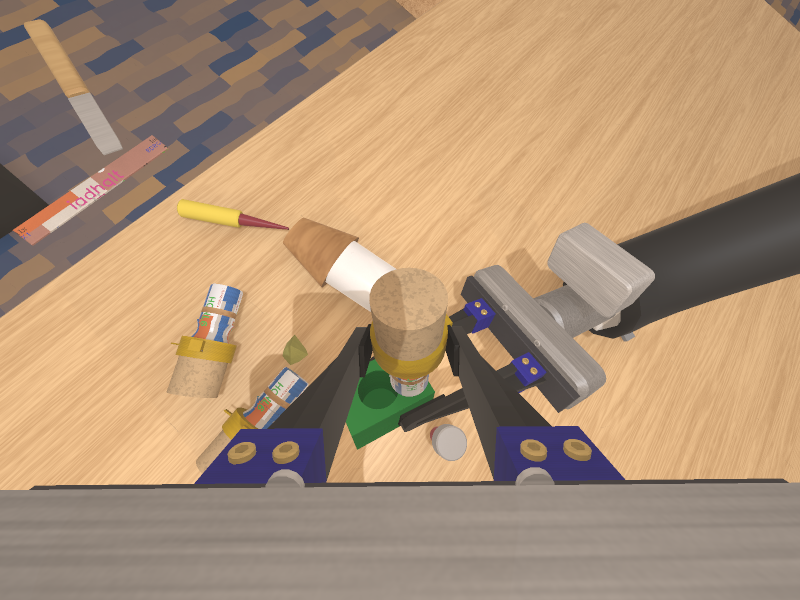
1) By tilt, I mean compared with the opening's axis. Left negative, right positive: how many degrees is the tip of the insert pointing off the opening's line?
2°

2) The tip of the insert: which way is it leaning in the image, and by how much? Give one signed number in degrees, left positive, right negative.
-2°

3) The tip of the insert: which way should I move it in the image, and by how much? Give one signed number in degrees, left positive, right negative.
2°

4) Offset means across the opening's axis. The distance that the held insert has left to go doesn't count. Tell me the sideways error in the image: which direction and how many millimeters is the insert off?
Right, 17.6 mm

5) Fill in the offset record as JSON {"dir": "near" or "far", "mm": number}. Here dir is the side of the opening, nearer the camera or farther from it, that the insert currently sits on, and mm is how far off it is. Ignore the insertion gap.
{"dir": "far", "mm": 5.1}

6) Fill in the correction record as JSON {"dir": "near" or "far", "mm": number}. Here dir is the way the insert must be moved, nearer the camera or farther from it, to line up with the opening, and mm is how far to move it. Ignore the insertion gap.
{"dir": "near", "mm": 5.1}
